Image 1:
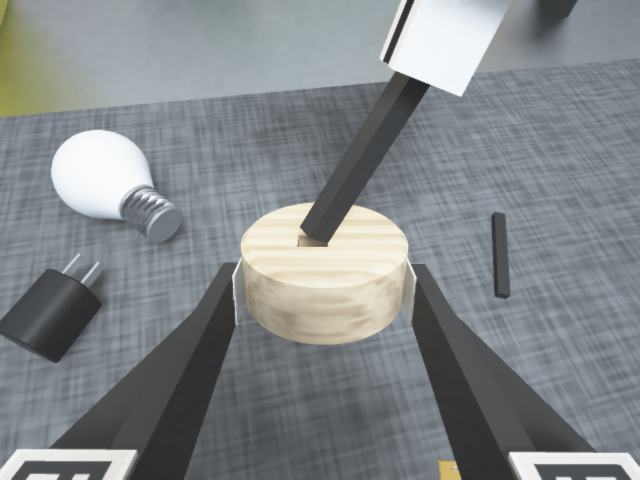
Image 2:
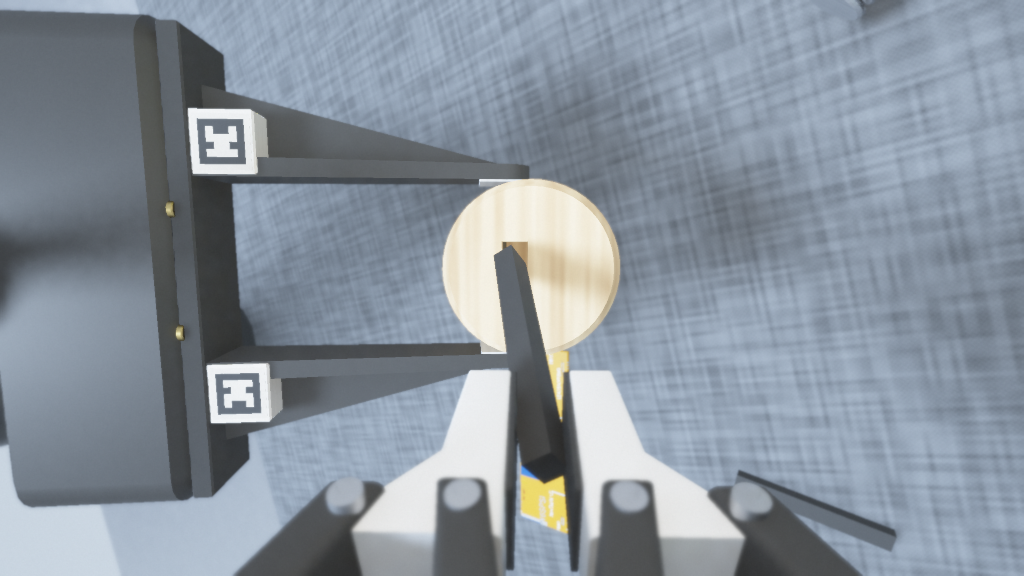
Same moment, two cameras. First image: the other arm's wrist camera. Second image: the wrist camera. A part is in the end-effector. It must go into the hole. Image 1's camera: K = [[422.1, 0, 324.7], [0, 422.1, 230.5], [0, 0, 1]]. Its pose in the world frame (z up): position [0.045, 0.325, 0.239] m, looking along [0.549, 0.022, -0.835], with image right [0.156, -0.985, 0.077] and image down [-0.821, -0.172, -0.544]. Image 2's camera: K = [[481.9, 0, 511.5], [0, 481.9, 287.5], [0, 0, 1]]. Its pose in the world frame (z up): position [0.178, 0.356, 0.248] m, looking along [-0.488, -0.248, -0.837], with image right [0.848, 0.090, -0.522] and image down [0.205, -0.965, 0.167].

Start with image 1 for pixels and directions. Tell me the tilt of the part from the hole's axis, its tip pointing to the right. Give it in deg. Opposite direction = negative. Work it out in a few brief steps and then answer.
Tip at [313, 235]
30 mm back along its center line: [370, 146]
If it were straight, that would be at [313, 133]
The difference has a component of 58.3 px to the right
At about 3.77 px/mm, that's 58.3 / 3.77 = 15.5 mm
Its rear end leans asin(15.5 / 30) = 31° that way, so its tip points to the left
So: -31
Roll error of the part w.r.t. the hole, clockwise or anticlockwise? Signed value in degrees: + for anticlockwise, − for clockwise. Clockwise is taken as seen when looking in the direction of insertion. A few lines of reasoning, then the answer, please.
Across its tip, its midline runs from [304, 232] to [323, 237]
Matched to the hole, that would run from [302, 228] to [325, 241]
So it's rolled about 33° anticlockwise
So: 33
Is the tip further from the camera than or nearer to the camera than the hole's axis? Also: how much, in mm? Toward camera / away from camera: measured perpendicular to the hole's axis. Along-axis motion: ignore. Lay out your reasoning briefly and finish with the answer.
Tip at [313, 235], hole at [312, 240]
Gap along the axis ≈ 2.5 mm
Pushed straight in, it lands at [313, 242]
Its miss has a component of 2.1 px nearer to the camera
Scale that way ≈ 1.66 px/mm
Offset = 2.1 / 1.66 = 1.3 mm
So: Nearer, 1.3 mm
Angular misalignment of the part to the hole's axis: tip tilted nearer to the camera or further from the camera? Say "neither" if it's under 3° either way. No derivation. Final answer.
Nearer
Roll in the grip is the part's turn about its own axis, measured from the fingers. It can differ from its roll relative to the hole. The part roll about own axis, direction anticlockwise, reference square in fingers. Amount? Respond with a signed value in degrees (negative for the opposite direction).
31
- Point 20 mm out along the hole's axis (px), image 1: [312, 177]
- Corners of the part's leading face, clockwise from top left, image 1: [299, 226], [318, 232], [328, 243], [308, 238]
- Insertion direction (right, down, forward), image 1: [-0.01, 0.88, 0.47]
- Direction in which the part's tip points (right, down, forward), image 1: [-0.52, 0.81, 0.27]
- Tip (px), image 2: [509, 259]
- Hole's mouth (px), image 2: [514, 257]
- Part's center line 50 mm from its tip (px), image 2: [535, 401]
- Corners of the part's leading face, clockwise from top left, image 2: [493, 255], [511, 244], [525, 263], [508, 273]
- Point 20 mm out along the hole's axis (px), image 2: [511, 261]
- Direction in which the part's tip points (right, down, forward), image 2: [-0.10, -0.60, 0.79]
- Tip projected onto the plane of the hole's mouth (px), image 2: [510, 258]
